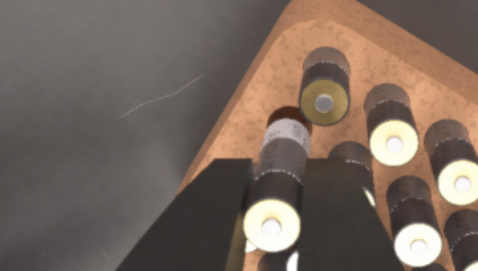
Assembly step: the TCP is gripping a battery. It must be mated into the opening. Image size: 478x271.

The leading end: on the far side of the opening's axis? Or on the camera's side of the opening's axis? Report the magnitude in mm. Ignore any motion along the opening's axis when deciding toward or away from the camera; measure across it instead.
0 mm
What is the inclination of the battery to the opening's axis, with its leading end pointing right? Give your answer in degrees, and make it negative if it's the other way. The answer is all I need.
0
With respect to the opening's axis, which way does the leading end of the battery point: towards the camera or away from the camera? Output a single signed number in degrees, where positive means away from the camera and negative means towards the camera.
0
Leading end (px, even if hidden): (287, 140)
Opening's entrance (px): (289, 127)
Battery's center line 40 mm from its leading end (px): (273, 216)
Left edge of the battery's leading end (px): (264, 136)
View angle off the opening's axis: 19 deg
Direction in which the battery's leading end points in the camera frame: [0.00, -0.28, 0.96]
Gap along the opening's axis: 9 mm
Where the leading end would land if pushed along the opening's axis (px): (289, 127)
